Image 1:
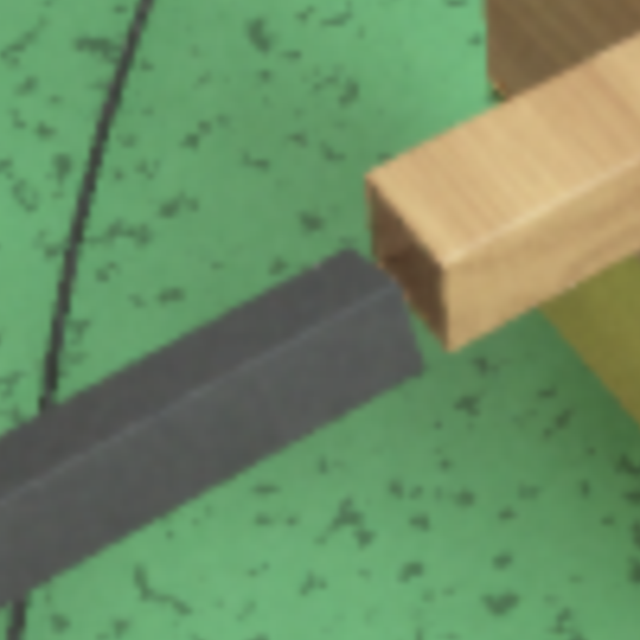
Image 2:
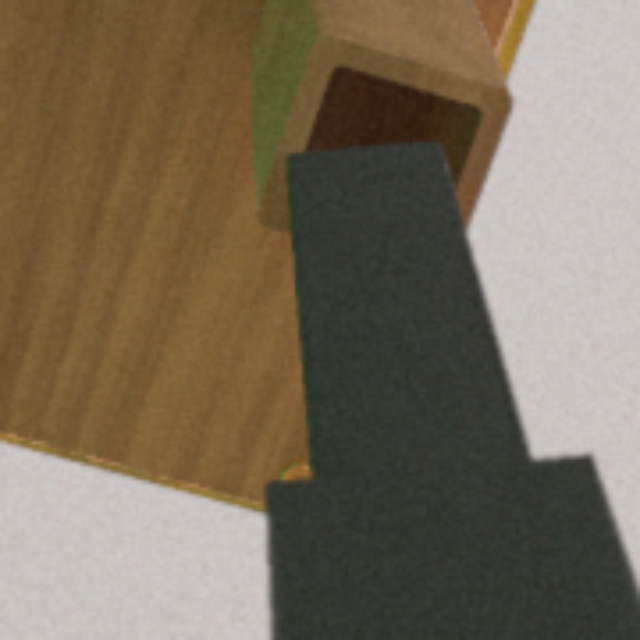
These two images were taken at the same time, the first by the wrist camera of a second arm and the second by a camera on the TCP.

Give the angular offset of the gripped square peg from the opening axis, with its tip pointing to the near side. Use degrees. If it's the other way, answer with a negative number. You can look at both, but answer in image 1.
0.0
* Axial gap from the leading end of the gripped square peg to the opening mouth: 5.6 mm
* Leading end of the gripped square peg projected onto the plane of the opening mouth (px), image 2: (364, 198)
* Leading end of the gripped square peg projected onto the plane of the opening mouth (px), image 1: (424, 287)
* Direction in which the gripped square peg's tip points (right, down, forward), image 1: [0.82, -0.48, 0.30]
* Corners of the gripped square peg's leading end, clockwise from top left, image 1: (348, 243), (398, 282), (427, 372), (377, 331)
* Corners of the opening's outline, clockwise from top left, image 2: (334, 63), (485, 109), (433, 251), (284, 207)
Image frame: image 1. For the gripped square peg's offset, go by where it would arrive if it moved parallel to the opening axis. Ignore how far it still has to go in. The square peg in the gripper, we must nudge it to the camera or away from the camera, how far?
Away from the camera, 2.0 mm.
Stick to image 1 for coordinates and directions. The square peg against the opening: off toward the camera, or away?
toward the camera
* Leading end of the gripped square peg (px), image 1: (387, 307)
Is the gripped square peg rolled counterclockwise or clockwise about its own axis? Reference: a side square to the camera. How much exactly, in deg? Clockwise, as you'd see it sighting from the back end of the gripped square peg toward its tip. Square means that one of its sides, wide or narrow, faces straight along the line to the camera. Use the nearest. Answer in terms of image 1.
Can't tell exactly from this view: probably between 46.0° clockwise and 18.0° clockwise. A closer look or another angle would help.
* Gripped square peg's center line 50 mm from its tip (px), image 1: (39, 498)
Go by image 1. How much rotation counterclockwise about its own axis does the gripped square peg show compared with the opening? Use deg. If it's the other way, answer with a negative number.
22.4
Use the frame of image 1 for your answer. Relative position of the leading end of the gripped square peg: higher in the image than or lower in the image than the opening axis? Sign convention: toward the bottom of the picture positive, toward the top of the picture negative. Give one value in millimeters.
3.7
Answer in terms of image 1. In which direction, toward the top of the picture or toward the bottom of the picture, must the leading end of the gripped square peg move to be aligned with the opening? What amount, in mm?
Up, 3.7 mm
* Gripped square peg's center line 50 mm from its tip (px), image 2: (416, 491)
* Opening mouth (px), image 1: (407, 264)
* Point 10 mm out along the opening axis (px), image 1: (340, 300)
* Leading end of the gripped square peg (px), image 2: (368, 220)
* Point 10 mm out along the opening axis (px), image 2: (392, 197)
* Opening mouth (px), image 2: (384, 158)
